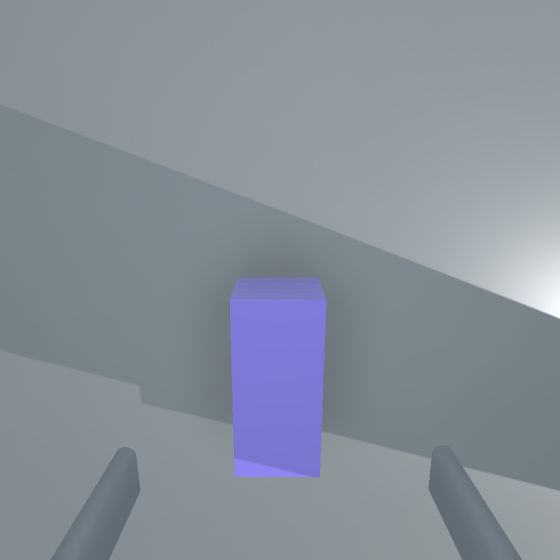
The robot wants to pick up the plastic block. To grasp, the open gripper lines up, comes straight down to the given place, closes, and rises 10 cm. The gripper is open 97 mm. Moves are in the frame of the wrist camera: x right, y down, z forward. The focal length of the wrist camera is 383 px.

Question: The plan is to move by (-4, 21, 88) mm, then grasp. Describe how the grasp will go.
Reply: It's held firmly, and lifts cleanly.

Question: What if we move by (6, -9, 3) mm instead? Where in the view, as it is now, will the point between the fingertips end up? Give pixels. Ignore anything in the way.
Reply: (301, 439)

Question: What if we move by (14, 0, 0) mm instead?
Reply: (325, 468)

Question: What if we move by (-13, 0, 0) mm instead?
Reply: (245, 468)
